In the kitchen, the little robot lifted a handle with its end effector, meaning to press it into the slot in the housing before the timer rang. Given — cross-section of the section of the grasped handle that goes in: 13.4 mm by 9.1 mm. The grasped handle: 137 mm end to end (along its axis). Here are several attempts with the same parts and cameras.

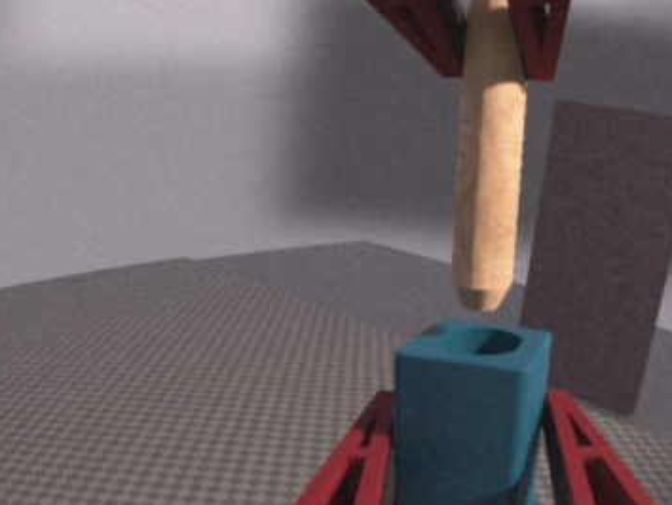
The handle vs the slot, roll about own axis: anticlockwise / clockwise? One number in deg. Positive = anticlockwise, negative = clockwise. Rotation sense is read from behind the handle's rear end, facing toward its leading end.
0
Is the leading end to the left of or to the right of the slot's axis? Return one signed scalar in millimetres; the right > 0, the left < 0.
-0.2
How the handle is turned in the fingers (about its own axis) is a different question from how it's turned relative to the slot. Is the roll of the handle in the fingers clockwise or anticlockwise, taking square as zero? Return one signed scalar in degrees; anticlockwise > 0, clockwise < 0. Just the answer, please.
0
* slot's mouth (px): (479, 340)

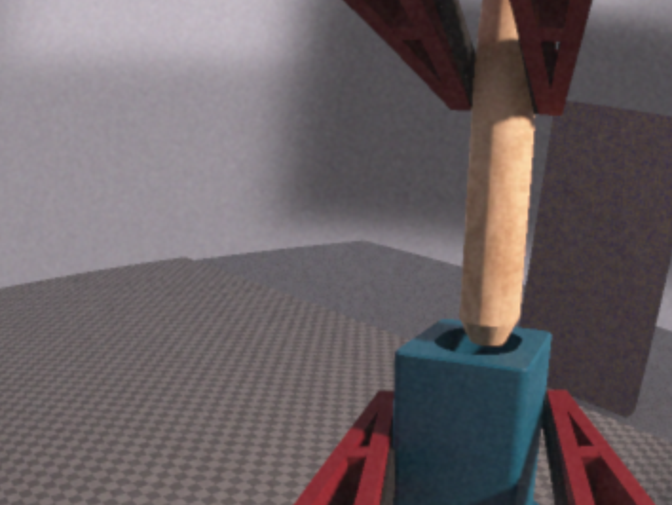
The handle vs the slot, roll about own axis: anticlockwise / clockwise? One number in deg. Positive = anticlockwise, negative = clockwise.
0
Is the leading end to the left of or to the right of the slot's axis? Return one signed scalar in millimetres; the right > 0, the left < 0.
+1.5
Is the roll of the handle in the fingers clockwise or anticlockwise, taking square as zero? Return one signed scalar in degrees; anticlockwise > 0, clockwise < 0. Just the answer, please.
0
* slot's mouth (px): (479, 340)

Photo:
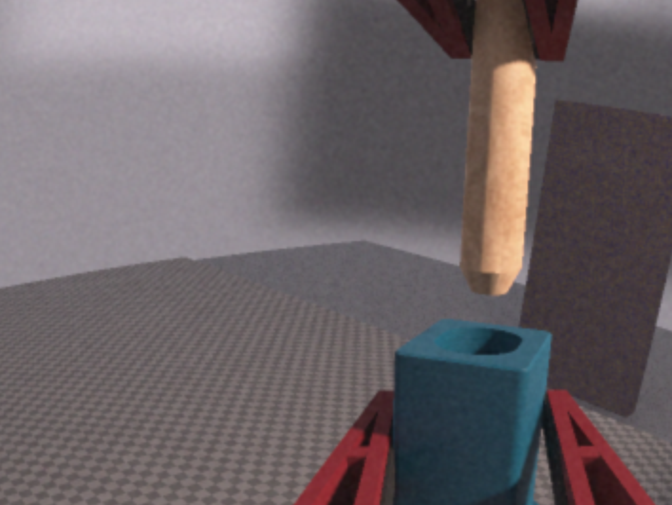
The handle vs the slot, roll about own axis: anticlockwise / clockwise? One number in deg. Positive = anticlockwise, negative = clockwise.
0
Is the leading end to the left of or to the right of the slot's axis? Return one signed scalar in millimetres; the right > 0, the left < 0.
+1.1
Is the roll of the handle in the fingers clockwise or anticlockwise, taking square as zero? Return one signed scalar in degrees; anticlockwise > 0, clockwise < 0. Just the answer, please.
0
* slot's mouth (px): (479, 340)

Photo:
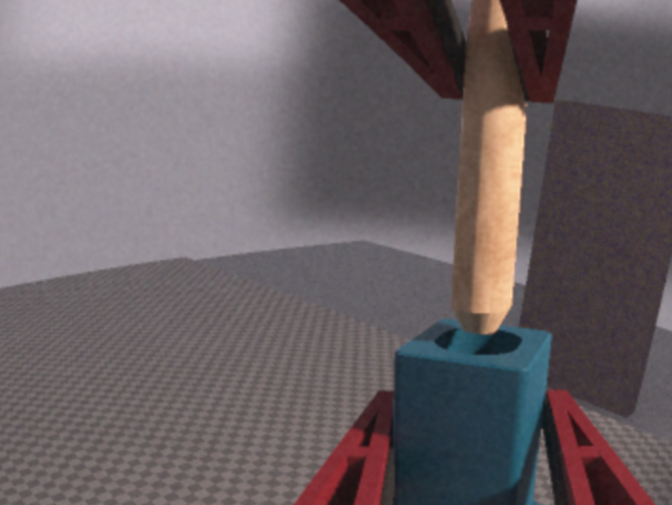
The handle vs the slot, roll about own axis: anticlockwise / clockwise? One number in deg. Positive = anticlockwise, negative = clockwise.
0
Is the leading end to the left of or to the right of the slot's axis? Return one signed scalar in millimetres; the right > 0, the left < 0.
0.0
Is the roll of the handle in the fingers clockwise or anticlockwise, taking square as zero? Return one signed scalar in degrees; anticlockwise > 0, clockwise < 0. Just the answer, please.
0
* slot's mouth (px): (479, 340)

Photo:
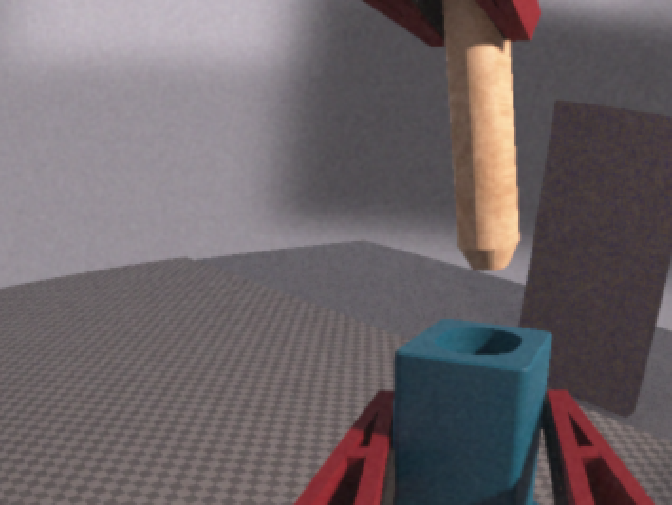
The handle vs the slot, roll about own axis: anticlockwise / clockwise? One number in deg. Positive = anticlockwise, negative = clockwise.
-3
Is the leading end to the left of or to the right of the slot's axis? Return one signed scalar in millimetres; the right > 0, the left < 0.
+1.0
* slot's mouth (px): (479, 340)
